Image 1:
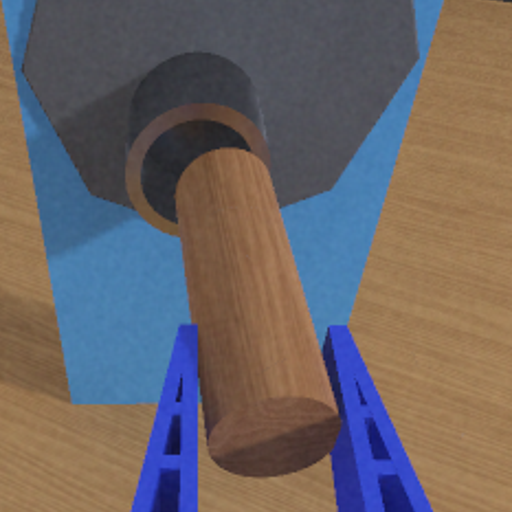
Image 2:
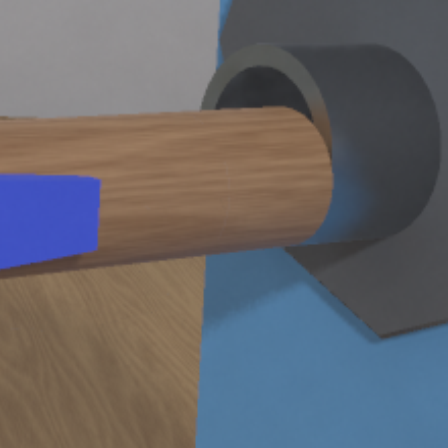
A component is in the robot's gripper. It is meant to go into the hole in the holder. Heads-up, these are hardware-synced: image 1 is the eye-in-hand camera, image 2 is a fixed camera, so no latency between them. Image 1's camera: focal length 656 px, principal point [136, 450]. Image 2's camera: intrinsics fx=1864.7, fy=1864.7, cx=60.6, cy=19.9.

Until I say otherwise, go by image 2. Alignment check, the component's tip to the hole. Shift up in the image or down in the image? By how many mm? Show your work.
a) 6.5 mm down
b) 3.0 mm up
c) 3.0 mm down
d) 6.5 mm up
Tip at [281, 176], hole at [261, 145]
Gap along the axis ≈ 1.0 mm
Pushed straight in, it lands at [285, 176]
Its miss has a component of 31.4 px down in the image
Scale that way ≈ 4.81 px/mm
Offset = 31.4 / 4.81 = 6.5 mm
Answer: d
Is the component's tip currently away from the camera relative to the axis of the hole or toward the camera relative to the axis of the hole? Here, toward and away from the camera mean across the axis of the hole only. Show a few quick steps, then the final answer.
Image 2: tip at [281, 176], hole at [261, 145]
Image 1: tip at [222, 194], hole at [197, 176]
Let g be the gap along the axis, d the offset away from image 2's camera, and s the offset downward in image 2
s ≈ 6.5 mm
In image 2 it looks -3.7 mm out along the axis: 0.75 g + 0.66 d - 0.01 s = -3.7
In image 1 it looks 7.2 mm across the axis (right is positive): -1.0 d + 0.08 s = 7.2
Solving: g = 1.0 mm, d = -6.7 mm
Answer: Toward
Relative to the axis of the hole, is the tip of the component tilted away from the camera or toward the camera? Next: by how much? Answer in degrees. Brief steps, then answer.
Tip at [281, 176]
30 mm back along its center line: [173, 185]
If it were straight, that would be at [167, 183]
The difference has a component of 5.3 px toward the camera
At about 3.16 px/mm, that's 5.3 / 3.16 = 1.7 mm
Its back end leans asin(1.7 / 30) = 3° that way, so its tip points away from the camera
Answer: 3° away
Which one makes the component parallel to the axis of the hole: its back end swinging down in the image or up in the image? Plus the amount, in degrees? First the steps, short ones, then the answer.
Tip at [281, 176]
30 mm back along its center line: [173, 185]
If it were straight, that would be at [167, 183]
The difference has a component of 2.0 px down in the image
At about 5.1 px/mm, that's 2.0 / 5.1 = 0.4 mm
Its back end leans asin(0.4 / 30) = 1° that way, so its tip points up in the image
Answer: 1° up
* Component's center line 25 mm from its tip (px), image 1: [233, 245]
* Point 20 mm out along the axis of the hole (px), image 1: [200, 216]
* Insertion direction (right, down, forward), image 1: [0.02, -0.80, 0.60]
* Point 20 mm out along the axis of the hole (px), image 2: [187, 149]
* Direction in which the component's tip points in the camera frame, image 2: [0.78, -0.01, 0.62]
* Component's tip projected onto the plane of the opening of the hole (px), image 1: [222, 192]
